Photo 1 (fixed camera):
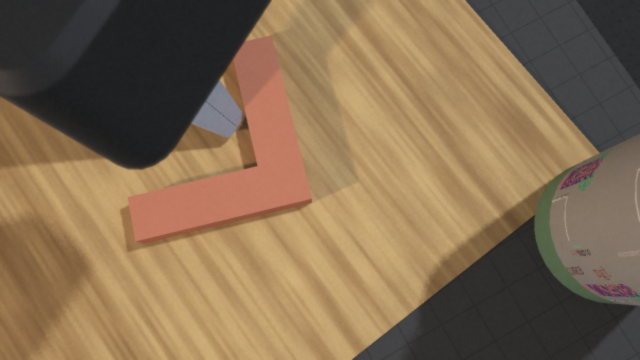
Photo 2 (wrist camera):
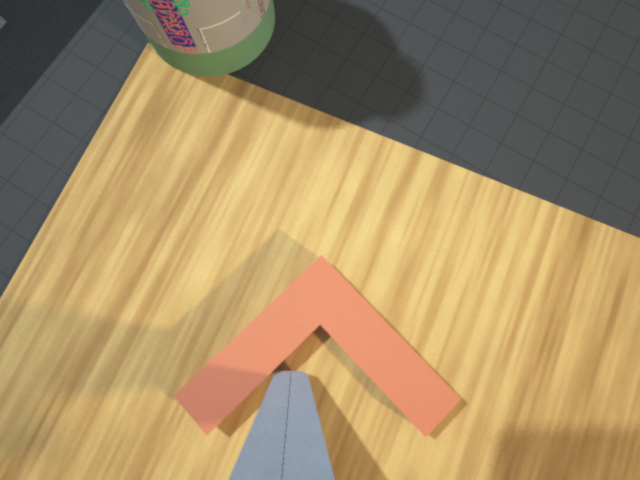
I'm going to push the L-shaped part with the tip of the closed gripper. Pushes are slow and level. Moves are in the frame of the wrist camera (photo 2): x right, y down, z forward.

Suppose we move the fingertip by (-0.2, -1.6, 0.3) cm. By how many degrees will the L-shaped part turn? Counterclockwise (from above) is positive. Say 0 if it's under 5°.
-17

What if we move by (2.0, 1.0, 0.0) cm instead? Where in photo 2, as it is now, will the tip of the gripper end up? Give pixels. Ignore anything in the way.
(344, 402)

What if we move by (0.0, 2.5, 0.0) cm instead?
(291, 441)
